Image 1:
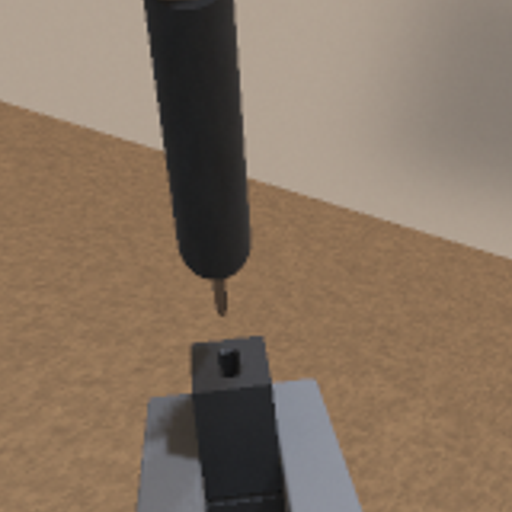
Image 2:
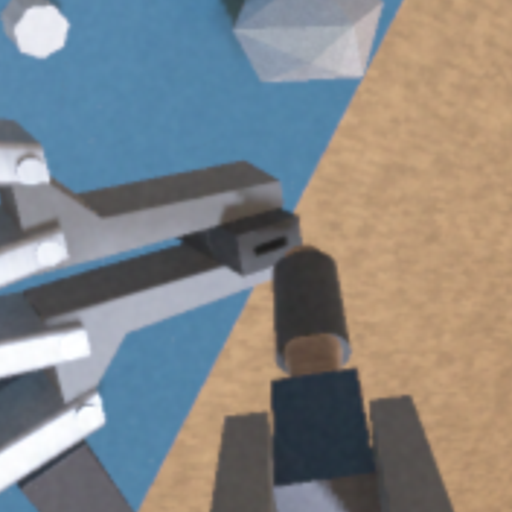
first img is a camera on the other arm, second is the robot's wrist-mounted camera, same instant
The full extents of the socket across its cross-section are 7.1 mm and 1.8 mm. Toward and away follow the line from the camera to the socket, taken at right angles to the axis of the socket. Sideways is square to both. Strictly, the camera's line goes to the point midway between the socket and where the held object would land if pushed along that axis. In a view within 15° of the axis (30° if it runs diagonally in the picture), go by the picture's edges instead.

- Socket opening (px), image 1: [229, 362]
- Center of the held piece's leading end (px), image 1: [221, 307]
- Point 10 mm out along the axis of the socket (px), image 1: [219, 276]
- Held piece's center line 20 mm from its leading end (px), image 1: [207, 177]
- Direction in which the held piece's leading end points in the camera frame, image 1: [0.03, 0.65, 0.76]
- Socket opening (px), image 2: [271, 246]
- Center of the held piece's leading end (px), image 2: [302, 246]
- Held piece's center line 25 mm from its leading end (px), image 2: [307, 301]
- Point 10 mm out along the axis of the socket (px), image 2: [298, 260]
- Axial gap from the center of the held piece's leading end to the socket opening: 0.005 m
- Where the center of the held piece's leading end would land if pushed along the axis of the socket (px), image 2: [288, 239]
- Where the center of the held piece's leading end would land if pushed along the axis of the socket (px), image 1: [226, 349]
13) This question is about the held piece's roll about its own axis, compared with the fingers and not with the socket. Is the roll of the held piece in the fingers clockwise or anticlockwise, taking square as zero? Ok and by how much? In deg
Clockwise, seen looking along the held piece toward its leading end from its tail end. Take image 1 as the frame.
Anticlockwise, 2.2 degrees
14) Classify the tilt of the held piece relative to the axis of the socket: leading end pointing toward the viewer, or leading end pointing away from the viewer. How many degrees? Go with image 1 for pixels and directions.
Away, 29.7 degrees
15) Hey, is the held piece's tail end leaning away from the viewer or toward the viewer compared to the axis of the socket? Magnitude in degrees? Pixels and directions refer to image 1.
Toward, 29.7 degrees
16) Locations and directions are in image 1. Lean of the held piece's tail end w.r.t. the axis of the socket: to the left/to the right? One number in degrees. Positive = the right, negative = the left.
0.4
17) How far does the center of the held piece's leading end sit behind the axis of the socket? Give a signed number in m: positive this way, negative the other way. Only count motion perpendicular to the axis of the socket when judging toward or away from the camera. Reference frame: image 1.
0.004
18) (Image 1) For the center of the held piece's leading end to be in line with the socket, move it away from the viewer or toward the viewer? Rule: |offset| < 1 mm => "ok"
Toward
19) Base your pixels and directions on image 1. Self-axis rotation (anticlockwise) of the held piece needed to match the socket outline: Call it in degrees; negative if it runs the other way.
-0.7
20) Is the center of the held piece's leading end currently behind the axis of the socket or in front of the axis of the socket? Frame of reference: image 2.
Behind
